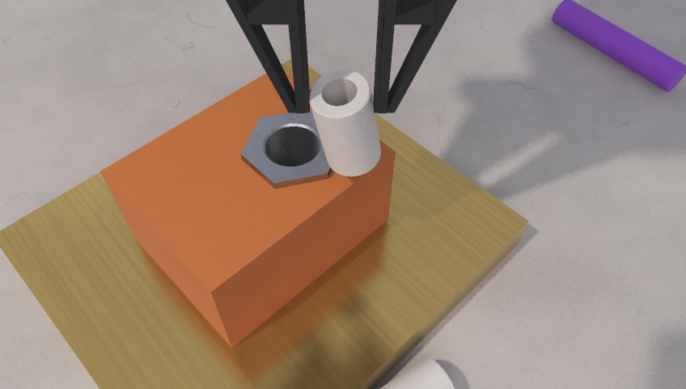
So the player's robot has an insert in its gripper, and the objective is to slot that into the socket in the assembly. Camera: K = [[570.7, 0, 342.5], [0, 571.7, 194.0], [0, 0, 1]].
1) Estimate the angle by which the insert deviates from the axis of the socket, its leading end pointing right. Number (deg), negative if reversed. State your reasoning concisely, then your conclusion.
Leading end at (353, 153)
20 mm back along its center line: (340, 96)
If it were straight, that would be at (355, 88)
The difference has a component of 15.2 px left
At about 4.84 px/mm, that's 15.2 / 4.84 = 3.1 mm
Its top leans asin(3.1 / 20) = 9° that way, so its leading end points right
Answer: 9
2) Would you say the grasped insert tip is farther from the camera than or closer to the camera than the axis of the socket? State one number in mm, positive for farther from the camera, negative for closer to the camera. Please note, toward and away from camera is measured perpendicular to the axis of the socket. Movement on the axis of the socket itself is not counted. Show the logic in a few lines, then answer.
Leading end at (353, 153), socket at (292, 144)
Gap along the axis ≈ 6.4 mm
Pushed straight in, it lands at (353, 171)
Its miss has a component of 29.1 px closer to the camera
Scale that way ≈ 3.02 px/mm
Offset = 29.1 / 3.02 = 9.6 mm
Answer: -9.6
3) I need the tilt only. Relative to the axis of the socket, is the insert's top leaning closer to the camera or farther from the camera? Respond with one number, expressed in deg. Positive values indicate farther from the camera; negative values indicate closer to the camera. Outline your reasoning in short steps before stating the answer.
Leading end at (353, 153)
20 mm back along its center line: (340, 96)
If it were straight, that would be at (355, 88)
The difference has a component of 6.3 px closer to the camera
At about 3.31 px/mm, that's 6.3 / 3.31 = 1.9 mm
Its top leans asin(1.9 / 20) = 5° that way, so its leading end points farther from the camera
Answer: -5
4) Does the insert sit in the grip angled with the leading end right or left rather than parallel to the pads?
Right
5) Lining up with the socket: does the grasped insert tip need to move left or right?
Left
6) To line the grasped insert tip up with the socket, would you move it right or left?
Left
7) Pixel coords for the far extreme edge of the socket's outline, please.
(292, 124)
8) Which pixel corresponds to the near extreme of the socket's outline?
(292, 165)
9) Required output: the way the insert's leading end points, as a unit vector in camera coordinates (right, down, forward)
[0.15, 0.52, 0.84]
